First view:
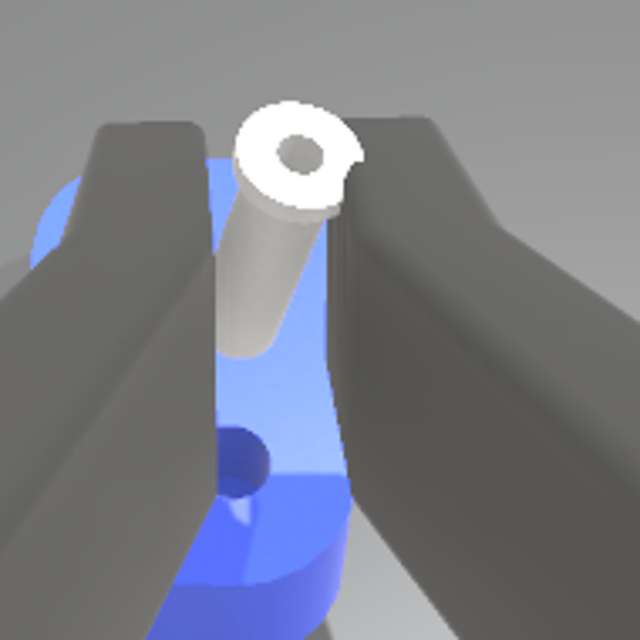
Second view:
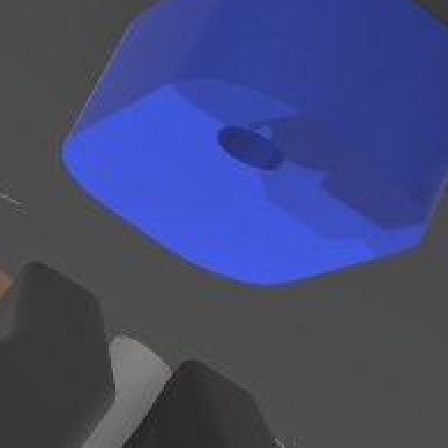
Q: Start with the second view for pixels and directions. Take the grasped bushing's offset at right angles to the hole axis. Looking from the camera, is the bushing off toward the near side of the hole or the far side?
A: Near side
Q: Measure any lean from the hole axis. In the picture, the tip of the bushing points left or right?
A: right
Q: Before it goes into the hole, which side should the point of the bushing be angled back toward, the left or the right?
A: It should be angled back toward the left.
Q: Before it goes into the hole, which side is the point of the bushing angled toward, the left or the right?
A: It's angled toward the right.
